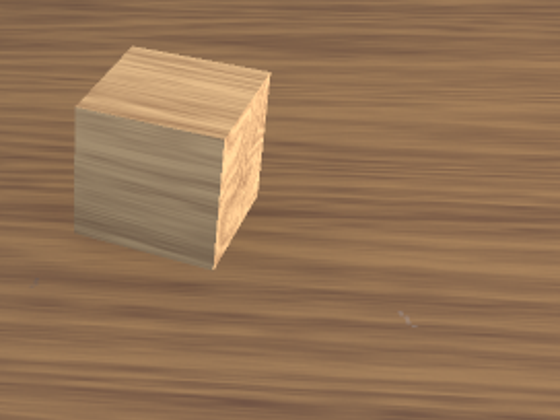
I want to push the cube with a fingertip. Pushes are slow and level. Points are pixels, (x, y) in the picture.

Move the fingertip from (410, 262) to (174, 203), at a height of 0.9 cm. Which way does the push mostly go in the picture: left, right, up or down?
left

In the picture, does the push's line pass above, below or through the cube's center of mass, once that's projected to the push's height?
Below it

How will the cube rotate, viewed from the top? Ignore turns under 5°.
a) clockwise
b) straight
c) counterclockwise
a
